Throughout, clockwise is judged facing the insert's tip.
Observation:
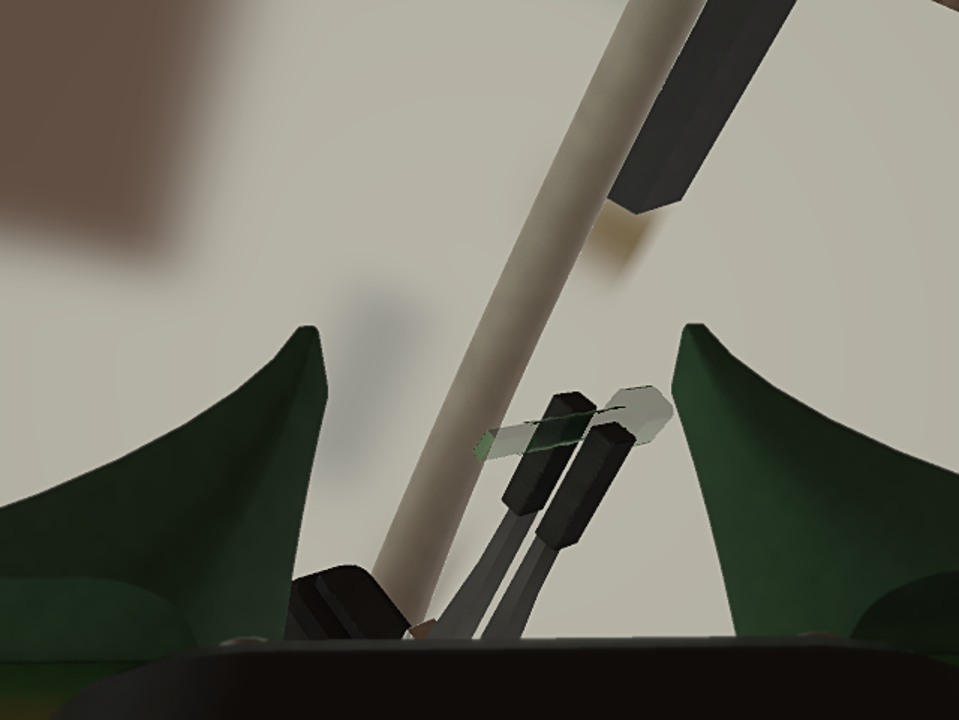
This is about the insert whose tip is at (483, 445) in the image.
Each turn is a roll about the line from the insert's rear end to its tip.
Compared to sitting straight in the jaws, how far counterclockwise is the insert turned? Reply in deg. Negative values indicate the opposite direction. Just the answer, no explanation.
-9.8
